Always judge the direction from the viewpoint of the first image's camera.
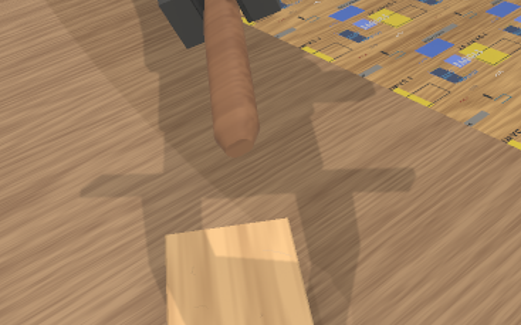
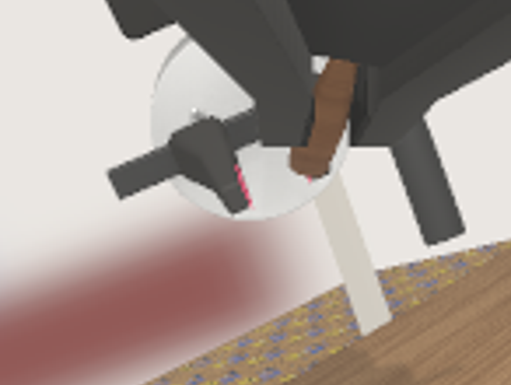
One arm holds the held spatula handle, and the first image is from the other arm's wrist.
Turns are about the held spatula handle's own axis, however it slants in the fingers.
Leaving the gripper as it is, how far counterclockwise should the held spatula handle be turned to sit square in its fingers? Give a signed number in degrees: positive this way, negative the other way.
-10

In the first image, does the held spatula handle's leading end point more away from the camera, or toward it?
toward
